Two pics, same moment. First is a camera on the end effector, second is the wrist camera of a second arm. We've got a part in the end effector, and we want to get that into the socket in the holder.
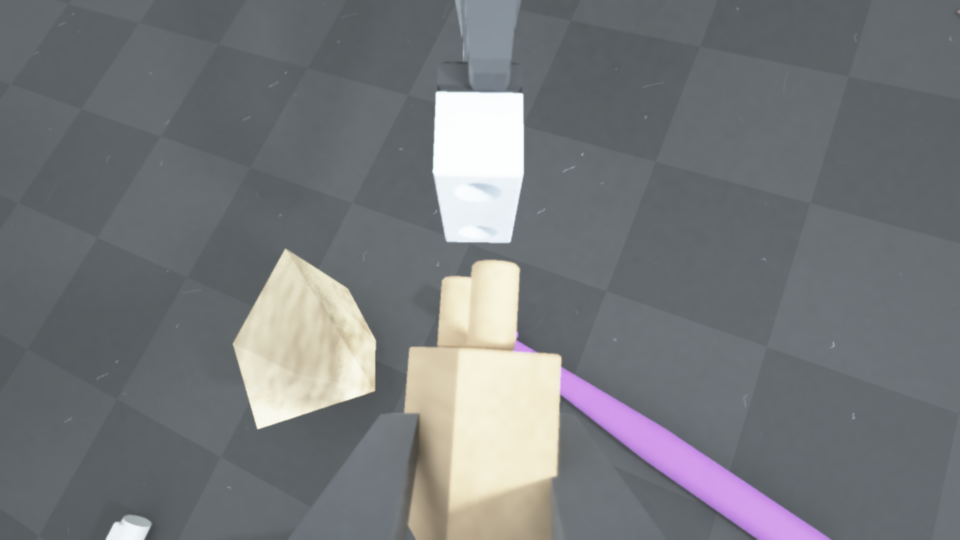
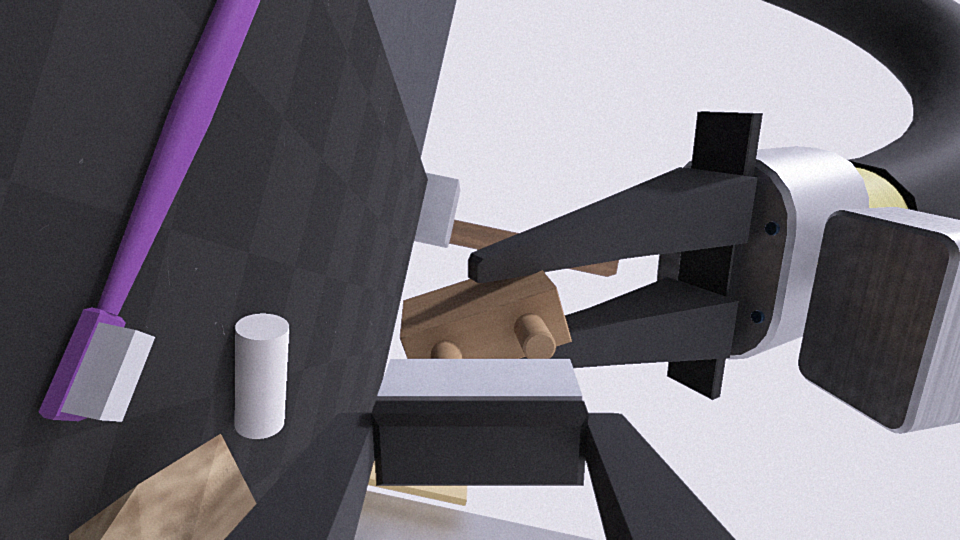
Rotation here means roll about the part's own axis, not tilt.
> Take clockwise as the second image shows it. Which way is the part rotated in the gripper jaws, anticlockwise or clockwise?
anticlockwise
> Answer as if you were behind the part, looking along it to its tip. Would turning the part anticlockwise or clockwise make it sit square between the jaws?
anticlockwise
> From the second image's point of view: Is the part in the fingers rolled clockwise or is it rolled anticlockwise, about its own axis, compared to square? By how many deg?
17 degrees anticlockwise
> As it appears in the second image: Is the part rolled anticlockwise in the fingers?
yes
